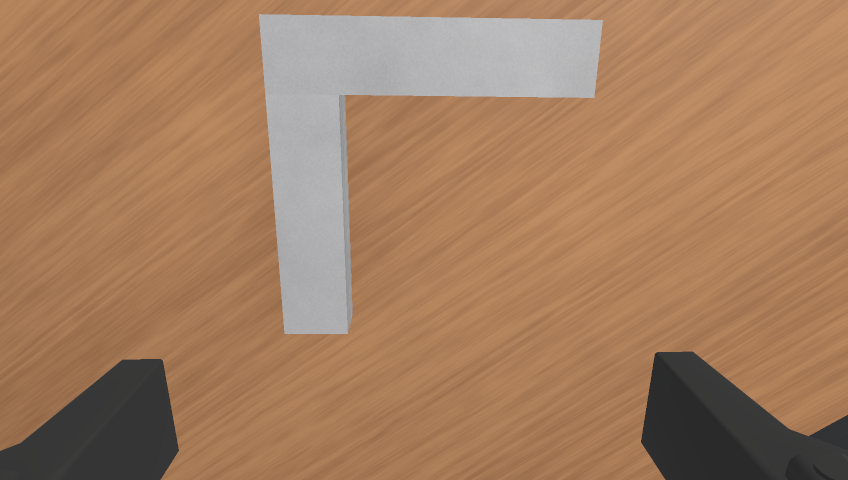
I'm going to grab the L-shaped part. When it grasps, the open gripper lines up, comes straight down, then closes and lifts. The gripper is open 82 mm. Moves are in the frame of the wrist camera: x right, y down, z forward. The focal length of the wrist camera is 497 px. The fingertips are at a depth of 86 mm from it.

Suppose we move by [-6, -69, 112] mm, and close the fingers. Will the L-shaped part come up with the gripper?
No.

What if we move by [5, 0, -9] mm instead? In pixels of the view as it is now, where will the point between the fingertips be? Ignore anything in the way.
[441, 423]

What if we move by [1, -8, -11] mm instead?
[420, 373]

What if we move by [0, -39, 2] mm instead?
[412, 179]
